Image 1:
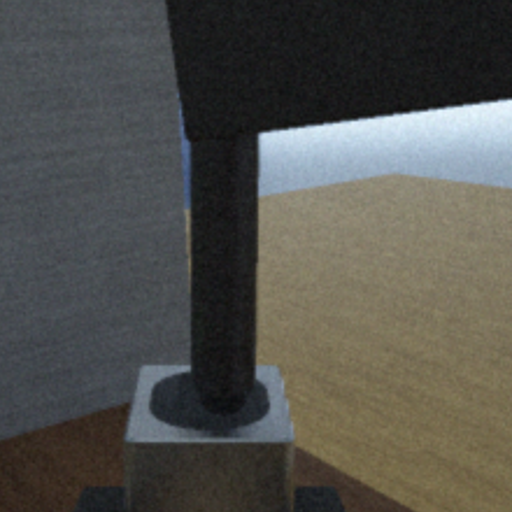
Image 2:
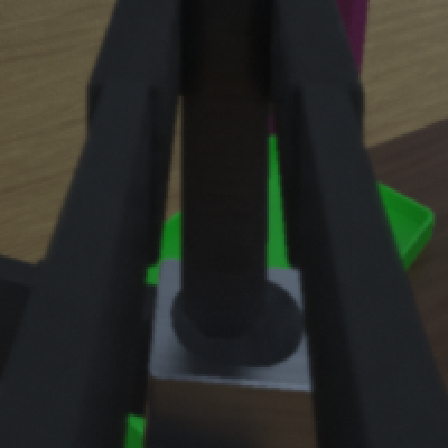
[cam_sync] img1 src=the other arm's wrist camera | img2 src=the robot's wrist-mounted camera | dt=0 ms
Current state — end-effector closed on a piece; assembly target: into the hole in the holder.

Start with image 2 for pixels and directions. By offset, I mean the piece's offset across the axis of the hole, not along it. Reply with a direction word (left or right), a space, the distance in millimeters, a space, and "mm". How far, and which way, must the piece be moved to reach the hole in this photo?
right 2.1 mm
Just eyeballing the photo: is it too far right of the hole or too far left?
It's too far left.
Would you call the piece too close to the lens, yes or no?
Yes
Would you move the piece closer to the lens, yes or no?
No
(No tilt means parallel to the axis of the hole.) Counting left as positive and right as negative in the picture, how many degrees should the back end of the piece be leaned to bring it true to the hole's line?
-5°
